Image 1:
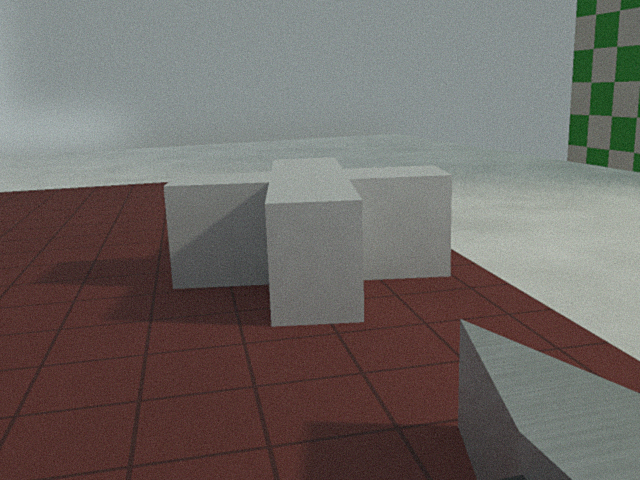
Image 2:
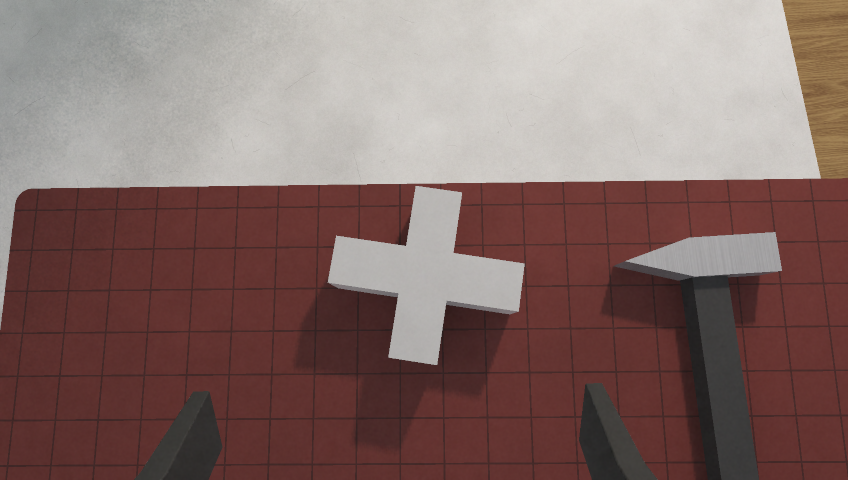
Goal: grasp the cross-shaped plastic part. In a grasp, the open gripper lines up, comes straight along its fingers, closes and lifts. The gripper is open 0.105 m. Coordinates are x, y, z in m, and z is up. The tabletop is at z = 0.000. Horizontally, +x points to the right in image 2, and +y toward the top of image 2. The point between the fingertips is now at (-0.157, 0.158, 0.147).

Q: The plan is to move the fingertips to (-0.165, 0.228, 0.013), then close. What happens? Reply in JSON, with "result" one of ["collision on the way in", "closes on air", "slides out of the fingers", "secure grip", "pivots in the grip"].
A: {"result": "collision on the way in"}
